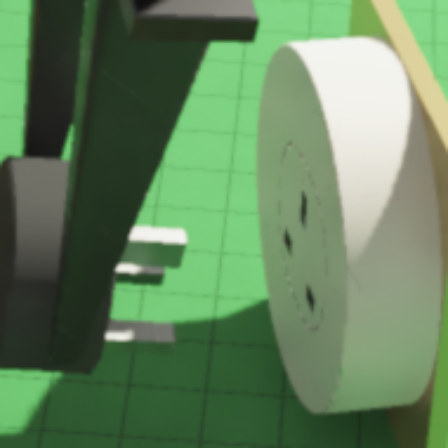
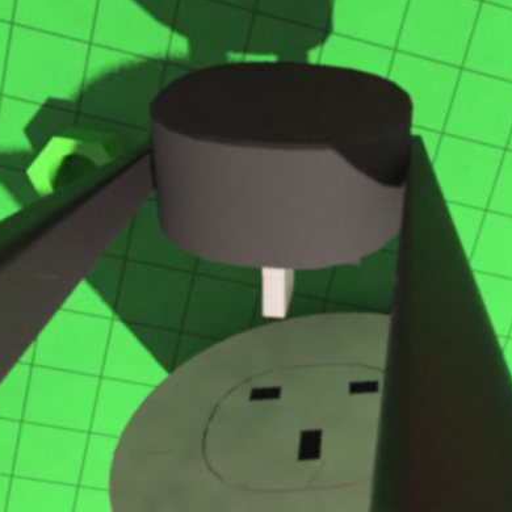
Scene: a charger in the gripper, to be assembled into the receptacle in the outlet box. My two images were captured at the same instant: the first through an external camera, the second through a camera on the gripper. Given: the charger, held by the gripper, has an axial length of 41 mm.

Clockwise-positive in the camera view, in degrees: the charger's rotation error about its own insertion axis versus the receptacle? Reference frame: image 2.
7°
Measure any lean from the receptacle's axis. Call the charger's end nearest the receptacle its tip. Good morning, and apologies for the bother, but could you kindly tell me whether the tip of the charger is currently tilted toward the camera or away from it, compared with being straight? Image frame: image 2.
Away
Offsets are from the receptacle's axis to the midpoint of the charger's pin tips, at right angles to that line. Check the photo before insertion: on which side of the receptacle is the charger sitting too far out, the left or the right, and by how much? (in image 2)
The left, 3.8 mm
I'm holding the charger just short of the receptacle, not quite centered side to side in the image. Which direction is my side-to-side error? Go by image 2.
Leftward.
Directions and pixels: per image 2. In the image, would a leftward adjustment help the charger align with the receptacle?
No
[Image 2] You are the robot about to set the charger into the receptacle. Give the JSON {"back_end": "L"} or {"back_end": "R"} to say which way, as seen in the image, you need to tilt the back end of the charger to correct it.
{"back_end": "L"}
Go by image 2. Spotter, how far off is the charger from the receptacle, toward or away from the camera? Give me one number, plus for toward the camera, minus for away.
-4.5 mm
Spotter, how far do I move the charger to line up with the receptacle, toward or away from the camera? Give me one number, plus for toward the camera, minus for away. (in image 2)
+4.5 mm
